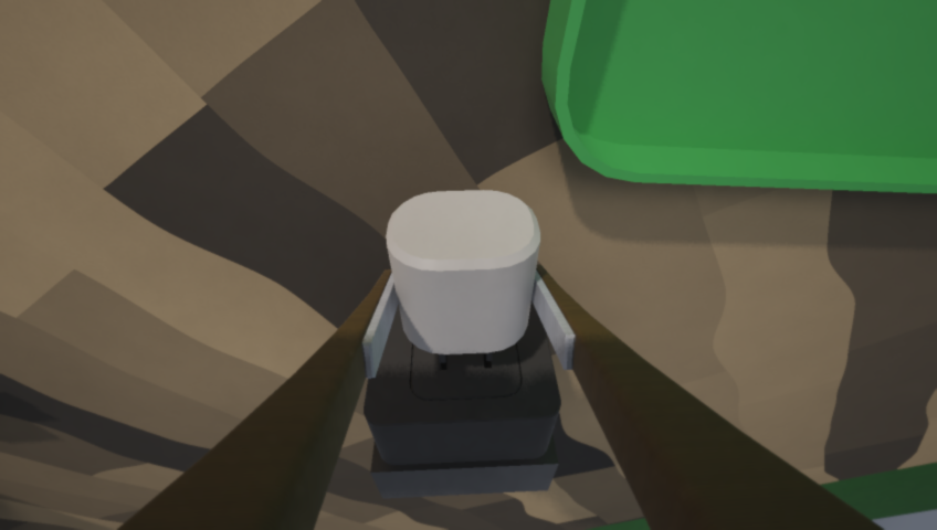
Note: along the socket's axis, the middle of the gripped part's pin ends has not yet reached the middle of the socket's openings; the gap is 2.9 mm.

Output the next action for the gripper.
It's lined up and straight, so slide it straight in.
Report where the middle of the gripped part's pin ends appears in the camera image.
(465, 353)
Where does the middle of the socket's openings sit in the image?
(465, 358)
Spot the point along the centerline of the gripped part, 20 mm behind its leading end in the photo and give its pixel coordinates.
(464, 307)
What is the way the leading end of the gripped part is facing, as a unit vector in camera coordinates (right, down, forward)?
[0.01, 0.72, 0.69]
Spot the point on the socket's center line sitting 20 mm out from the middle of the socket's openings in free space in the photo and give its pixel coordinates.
(464, 314)
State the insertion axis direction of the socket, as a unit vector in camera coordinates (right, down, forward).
[0.01, 0.72, 0.69]
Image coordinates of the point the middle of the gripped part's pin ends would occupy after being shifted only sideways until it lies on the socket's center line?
(465, 352)
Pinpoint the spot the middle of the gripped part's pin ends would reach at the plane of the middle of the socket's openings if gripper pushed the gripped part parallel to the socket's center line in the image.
(465, 358)
